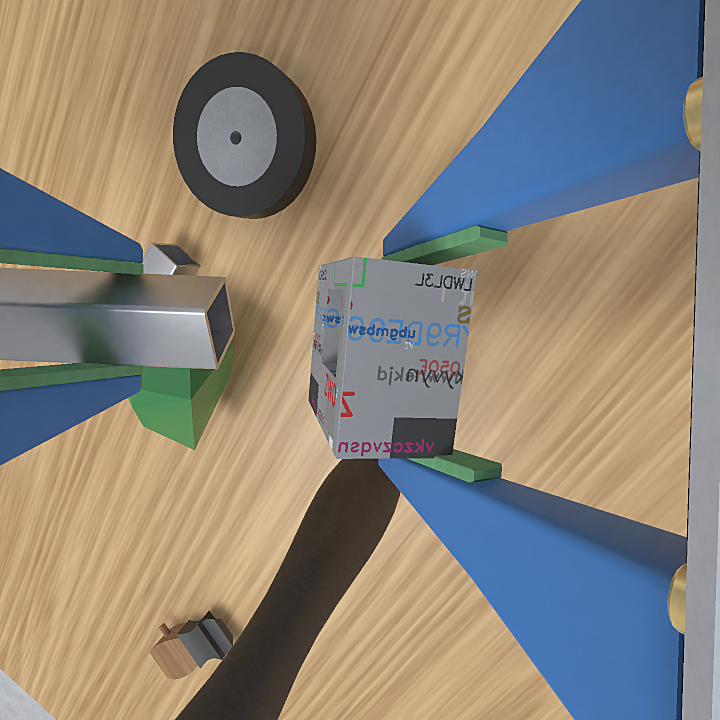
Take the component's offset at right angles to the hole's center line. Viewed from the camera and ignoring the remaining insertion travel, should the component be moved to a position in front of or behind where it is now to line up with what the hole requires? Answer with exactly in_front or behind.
in_front
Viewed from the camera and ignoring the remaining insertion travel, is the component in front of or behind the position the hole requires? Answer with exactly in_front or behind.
behind
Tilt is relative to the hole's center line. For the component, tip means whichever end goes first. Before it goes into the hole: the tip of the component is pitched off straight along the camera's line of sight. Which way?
Toward the lens
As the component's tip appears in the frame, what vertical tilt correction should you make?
Tip tilted down
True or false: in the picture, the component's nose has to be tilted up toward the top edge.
False
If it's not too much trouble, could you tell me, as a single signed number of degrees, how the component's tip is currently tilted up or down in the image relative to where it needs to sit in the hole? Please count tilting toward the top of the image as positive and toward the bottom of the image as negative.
+1.7°
